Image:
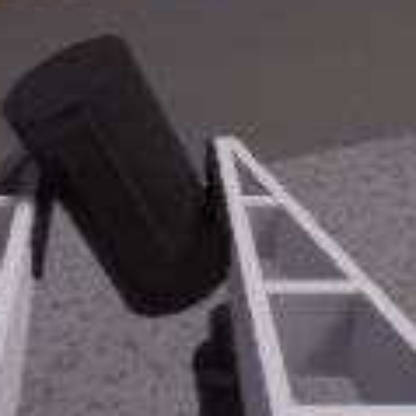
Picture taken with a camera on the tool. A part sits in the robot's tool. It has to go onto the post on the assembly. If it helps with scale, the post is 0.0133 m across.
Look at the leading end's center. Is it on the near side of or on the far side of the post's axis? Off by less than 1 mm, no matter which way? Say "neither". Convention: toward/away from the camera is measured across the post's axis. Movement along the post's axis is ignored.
neither
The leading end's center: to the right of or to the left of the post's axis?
Left
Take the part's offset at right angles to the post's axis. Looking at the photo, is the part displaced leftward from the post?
Yes
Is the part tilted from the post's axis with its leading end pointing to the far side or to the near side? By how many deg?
Far side, 1 degree
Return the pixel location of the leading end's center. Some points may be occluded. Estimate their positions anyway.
(179, 272)
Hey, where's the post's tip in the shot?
(224, 311)
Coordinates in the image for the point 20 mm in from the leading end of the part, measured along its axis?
(110, 156)
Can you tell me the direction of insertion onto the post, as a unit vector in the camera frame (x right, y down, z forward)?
[0.21, 0.84, 0.50]
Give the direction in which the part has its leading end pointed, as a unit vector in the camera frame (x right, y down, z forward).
[0.45, 0.75, 0.48]
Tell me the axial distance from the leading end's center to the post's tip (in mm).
8 mm
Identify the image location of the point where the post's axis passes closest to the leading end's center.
(214, 263)
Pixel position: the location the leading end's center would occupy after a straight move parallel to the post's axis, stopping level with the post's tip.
(190, 320)
